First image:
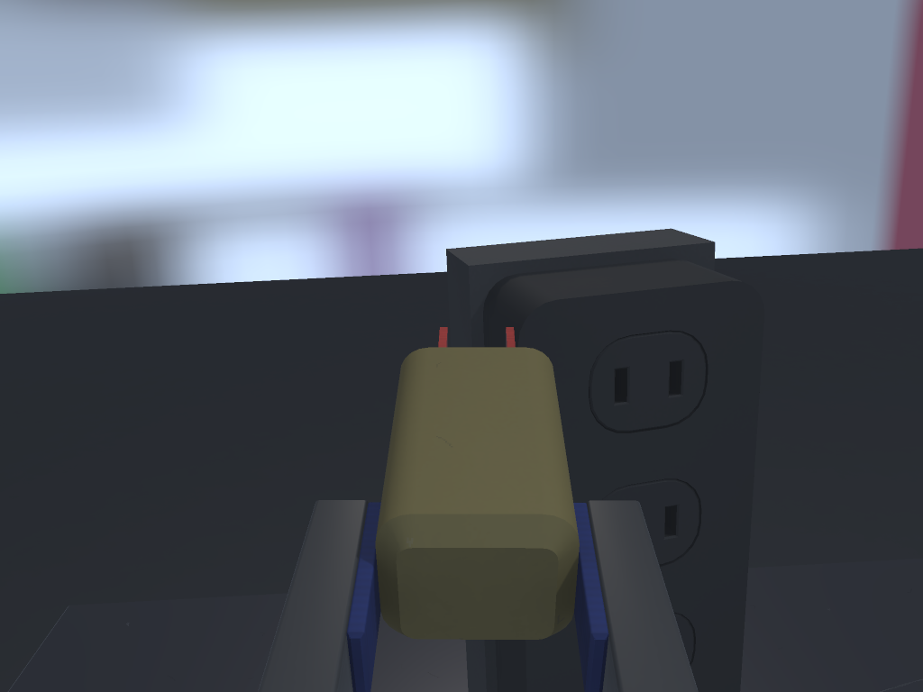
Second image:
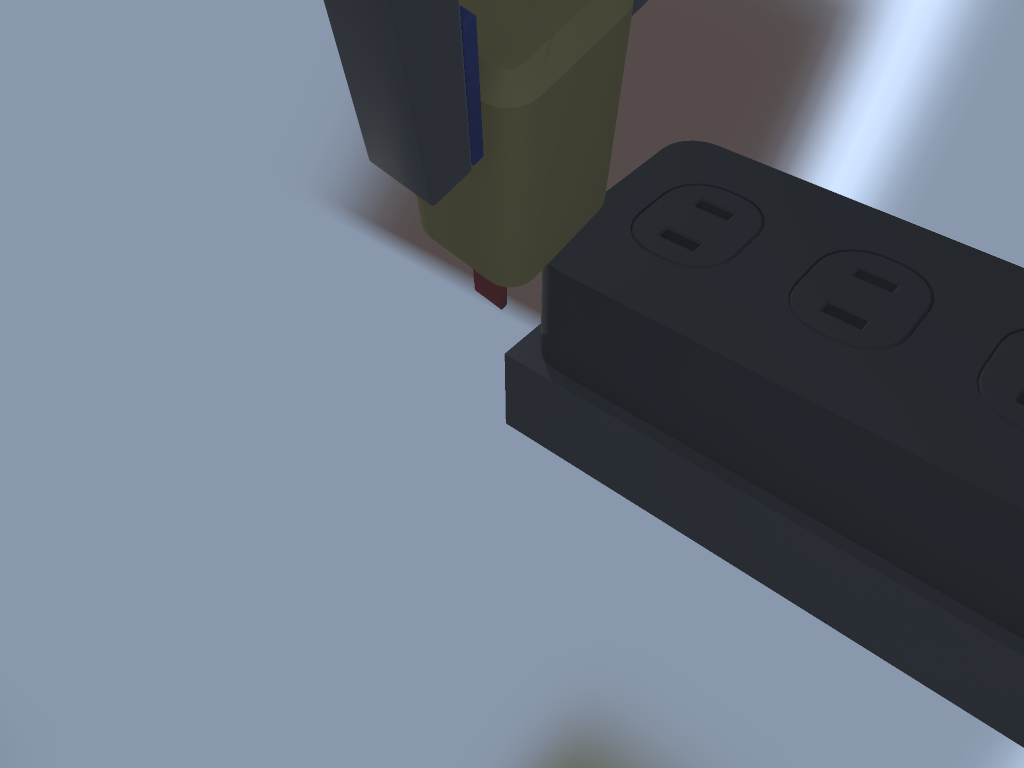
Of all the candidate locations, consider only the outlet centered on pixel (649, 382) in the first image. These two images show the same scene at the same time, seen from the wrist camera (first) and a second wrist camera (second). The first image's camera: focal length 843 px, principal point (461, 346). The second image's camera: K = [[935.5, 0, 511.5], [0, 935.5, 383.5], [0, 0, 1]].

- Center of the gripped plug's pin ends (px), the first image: (476, 340)
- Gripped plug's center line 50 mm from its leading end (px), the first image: (477, 513)
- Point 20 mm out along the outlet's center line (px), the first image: (696, 415)
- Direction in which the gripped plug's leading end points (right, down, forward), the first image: [0.01, -0.50, 0.86]
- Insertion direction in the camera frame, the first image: [-0.25, -0.28, 0.93]
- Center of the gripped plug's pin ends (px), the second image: (513, 274)
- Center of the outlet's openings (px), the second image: (697, 223)
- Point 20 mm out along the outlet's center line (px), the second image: (712, 134)
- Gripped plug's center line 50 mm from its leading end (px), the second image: (512, 81)
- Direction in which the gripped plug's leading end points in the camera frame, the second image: [0.01, 0.40, 0.92]
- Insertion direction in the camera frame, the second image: [0.01, 0.69, 0.72]
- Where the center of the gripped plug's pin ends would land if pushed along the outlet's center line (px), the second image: (514, 290)
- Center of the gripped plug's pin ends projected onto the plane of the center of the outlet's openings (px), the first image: (471, 335)
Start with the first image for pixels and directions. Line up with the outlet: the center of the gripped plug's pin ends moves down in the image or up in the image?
Down
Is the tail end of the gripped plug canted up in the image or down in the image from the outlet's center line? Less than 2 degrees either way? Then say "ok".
Down
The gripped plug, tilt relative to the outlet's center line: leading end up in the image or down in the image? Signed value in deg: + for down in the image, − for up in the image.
-14
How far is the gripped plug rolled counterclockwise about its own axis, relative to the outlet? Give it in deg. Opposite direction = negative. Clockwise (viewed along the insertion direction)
0
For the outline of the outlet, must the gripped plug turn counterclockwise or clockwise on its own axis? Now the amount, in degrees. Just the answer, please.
0 degrees
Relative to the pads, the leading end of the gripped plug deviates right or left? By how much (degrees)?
0 degrees
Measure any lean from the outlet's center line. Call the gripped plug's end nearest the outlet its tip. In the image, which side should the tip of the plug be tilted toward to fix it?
Left
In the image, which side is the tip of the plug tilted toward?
Right
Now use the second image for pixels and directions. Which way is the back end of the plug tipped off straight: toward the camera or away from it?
The back end is tipped toward the camera.
